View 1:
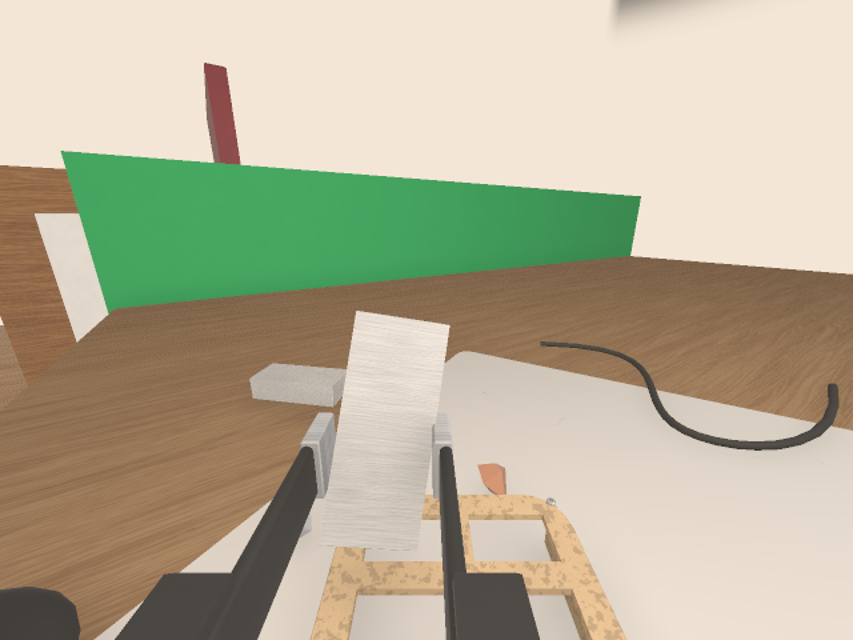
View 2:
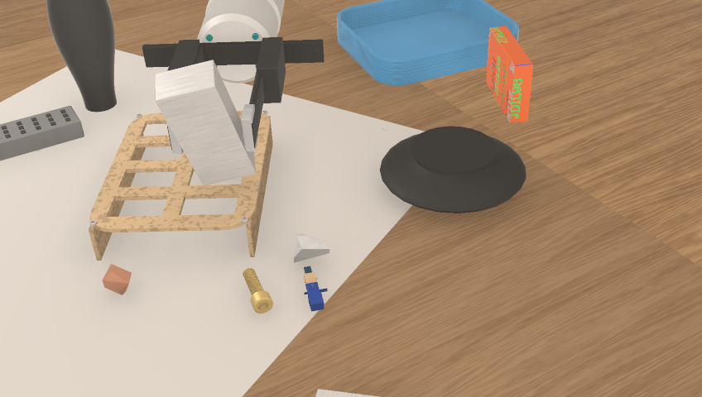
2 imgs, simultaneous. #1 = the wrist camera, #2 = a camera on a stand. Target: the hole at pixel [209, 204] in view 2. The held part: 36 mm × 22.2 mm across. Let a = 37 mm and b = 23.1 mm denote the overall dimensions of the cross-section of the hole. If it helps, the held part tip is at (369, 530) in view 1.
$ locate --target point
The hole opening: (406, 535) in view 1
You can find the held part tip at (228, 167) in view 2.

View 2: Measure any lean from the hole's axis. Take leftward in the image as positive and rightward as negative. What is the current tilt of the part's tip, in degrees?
-13°
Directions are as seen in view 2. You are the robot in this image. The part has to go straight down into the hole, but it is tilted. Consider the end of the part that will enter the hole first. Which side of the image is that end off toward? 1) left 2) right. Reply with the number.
2
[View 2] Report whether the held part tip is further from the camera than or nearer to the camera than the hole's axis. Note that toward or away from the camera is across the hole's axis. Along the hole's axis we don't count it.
further
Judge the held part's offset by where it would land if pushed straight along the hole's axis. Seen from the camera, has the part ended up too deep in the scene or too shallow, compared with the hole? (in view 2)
Too deep
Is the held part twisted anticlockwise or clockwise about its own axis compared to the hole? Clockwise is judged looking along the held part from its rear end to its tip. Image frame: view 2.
anticlockwise
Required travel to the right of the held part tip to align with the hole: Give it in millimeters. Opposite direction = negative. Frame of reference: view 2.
-16.6
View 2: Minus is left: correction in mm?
-16.6 mm
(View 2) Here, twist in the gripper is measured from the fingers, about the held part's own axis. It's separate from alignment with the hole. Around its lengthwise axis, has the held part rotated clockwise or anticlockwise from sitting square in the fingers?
anticlockwise
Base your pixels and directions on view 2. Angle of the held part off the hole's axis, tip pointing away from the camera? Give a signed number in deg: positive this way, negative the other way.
17
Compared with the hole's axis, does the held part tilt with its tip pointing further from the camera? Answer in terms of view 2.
yes
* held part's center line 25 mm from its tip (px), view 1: (379, 467)
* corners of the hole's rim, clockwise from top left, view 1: (370, 514), (445, 514), (448, 561), (362, 561)
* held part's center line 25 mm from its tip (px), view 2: (217, 144)
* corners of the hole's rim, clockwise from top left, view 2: (184, 194), (238, 193), (234, 213), (178, 215)
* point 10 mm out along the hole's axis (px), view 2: (207, 192)
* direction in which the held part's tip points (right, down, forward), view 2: [0.18, 0.56, 0.81]
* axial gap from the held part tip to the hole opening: 19.9 mm
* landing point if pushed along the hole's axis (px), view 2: (232, 191)
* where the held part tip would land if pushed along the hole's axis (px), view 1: (371, 567)
